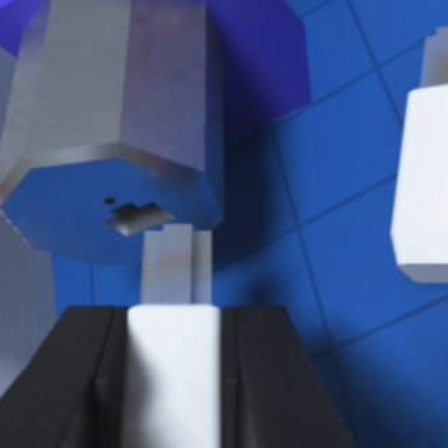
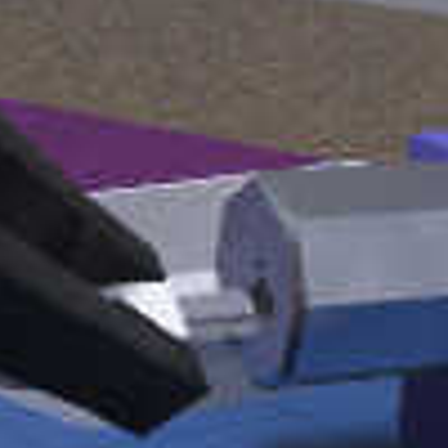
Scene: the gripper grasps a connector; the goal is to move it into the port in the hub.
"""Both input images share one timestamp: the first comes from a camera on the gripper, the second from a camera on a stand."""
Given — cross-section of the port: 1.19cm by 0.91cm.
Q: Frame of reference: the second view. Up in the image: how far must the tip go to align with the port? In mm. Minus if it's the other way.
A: 2.8

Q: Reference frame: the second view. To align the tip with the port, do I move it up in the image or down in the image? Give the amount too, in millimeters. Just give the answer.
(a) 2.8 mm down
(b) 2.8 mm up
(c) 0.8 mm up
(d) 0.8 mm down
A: b

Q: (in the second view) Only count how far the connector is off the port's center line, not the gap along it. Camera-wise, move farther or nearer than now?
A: Farther

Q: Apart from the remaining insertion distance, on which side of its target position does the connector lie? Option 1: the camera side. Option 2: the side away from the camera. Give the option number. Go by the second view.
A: 1

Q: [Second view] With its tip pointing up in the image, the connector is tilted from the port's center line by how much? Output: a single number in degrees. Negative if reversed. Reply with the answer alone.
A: 0.0

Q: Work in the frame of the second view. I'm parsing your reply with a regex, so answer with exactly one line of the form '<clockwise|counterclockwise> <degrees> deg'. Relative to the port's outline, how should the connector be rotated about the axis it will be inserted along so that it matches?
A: counterclockwise 34.9 deg
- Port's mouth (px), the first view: [139, 219]
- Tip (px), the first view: [178, 239]
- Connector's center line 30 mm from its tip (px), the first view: [173, 411]
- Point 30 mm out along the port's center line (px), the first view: [128, 378]
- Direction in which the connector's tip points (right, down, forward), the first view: [0.00, -0.79, 0.62]
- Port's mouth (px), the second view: [261, 306]
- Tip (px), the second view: [247, 322]
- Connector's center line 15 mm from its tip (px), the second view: [172, 328]
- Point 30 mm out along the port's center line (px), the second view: [114, 318]
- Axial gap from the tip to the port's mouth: 6.9 mm
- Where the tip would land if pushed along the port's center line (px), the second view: [280, 319]
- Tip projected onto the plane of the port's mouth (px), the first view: [179, 205]
